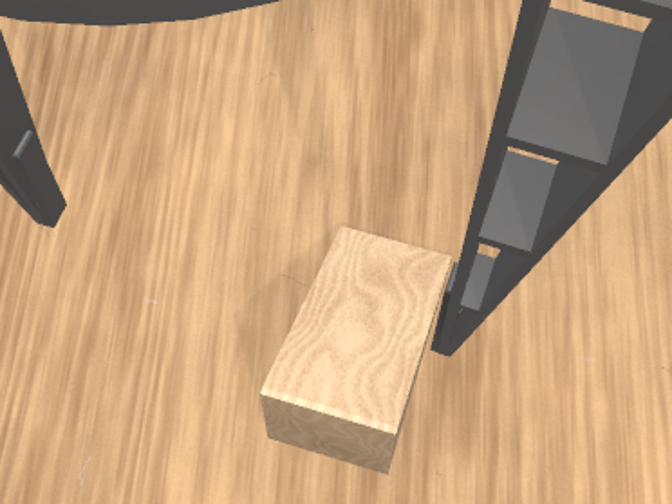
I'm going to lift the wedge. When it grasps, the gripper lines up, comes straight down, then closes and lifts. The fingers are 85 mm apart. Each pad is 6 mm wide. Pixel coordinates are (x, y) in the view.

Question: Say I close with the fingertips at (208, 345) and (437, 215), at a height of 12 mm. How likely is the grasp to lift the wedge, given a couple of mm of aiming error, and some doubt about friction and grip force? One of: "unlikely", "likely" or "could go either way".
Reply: unlikely
